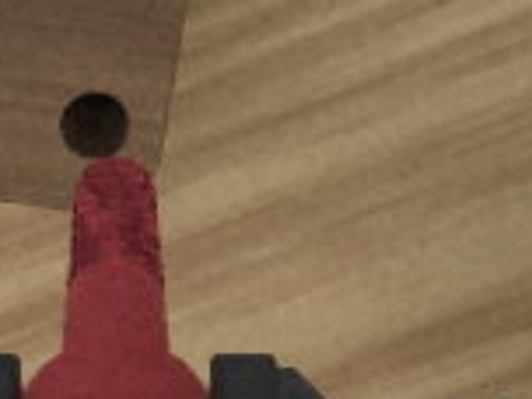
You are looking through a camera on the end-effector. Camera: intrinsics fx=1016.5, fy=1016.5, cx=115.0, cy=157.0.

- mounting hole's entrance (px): (95, 126)
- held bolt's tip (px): (115, 191)
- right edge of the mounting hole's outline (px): (130, 125)
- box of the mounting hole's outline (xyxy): [60, 91, 130, 159]
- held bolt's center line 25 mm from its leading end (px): (115, 267)
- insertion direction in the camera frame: [-0.01, -0.29, 0.96]

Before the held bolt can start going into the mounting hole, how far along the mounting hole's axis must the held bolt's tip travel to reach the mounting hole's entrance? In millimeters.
Hard to tell from nearly end-on: about 37 to 57 mm. A side view would settle it.
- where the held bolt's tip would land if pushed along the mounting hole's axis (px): (112, 122)

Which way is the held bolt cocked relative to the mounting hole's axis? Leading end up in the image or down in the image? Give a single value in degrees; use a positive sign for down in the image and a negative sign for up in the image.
-3.7

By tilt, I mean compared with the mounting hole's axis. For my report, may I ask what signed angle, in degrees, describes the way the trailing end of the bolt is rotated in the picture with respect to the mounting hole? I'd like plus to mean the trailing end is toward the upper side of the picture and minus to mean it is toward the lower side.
-3.7°
